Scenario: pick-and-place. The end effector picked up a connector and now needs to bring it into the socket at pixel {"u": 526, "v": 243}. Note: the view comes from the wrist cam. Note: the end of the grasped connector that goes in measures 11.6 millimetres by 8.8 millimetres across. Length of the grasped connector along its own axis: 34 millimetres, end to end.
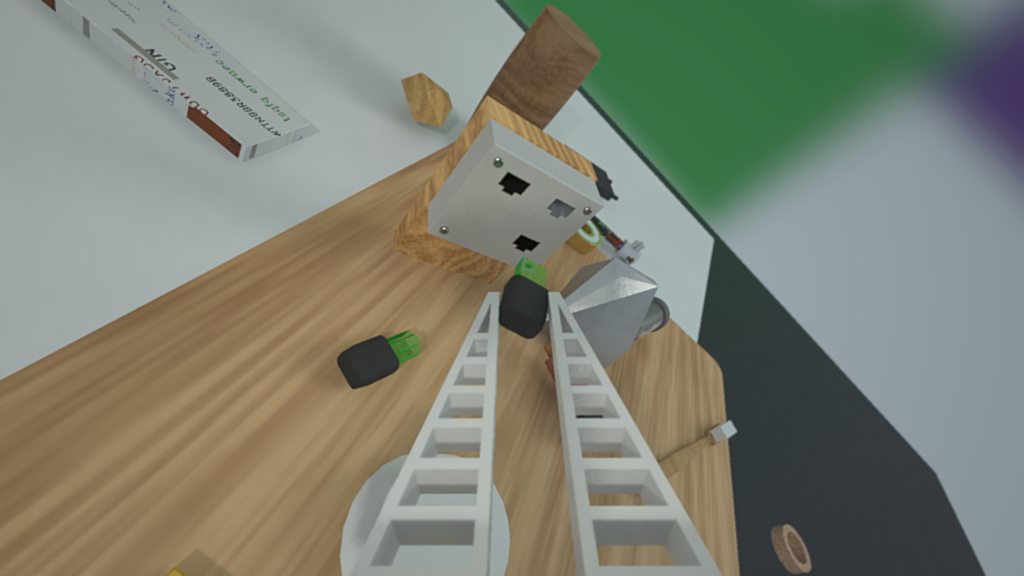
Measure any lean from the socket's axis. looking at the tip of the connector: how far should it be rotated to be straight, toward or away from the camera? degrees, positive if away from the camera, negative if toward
-15°

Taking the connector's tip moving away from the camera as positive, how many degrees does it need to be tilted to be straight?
-15°

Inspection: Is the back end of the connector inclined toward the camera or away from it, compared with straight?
The back end is inclined 15° toward the camera.

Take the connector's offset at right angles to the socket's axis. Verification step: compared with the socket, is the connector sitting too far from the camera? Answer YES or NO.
NO

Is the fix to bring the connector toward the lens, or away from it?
Away from the lens, 17.4 mm.

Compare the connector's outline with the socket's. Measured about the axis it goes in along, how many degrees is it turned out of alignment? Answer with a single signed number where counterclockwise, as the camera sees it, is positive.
+7 degrees

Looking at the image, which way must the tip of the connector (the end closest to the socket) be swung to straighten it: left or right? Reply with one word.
left
